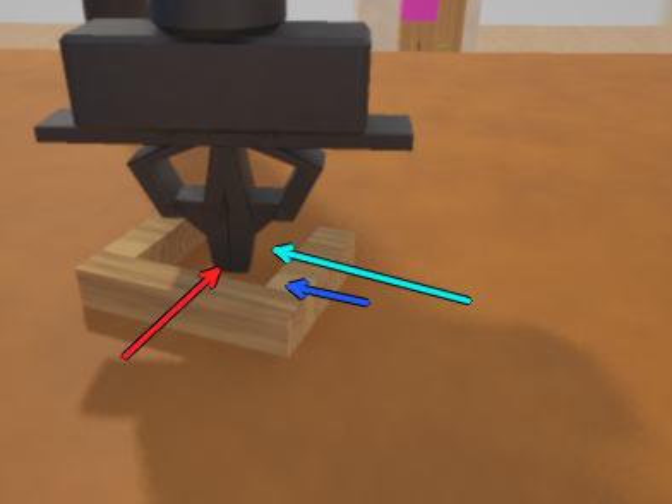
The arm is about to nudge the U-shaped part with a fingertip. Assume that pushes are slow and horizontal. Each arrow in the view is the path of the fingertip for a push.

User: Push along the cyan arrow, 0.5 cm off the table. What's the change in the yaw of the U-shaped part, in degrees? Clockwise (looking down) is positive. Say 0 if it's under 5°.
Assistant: -31
